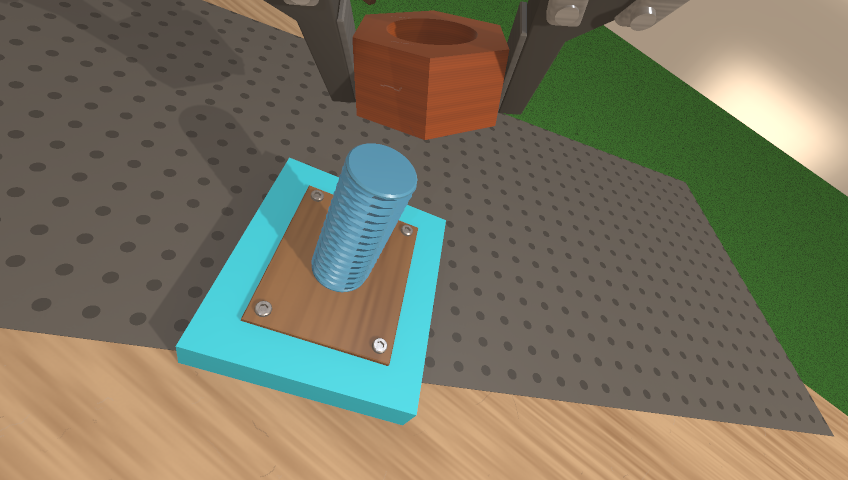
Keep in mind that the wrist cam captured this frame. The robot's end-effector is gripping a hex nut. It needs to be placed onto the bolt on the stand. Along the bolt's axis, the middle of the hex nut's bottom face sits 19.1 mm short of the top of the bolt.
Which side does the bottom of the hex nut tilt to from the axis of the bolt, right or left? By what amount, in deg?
right, 20°

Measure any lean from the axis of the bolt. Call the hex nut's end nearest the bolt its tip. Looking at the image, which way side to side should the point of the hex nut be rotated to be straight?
Left
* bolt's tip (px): (383, 168)
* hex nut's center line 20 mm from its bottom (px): (432, 32)
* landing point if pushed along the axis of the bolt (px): (405, 152)
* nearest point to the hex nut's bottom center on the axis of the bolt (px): (404, 119)

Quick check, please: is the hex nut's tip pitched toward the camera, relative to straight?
Yes

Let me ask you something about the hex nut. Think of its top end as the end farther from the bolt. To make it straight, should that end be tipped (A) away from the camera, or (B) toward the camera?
B

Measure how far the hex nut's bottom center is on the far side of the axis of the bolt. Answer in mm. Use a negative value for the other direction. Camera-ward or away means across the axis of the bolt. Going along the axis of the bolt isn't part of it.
12.2

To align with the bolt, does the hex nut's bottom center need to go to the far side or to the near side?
near side
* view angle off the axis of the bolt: 50°
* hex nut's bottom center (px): (427, 104)
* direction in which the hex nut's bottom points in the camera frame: [-0.07, 0.75, 0.66]
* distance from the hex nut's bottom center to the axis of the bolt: 12.9 mm
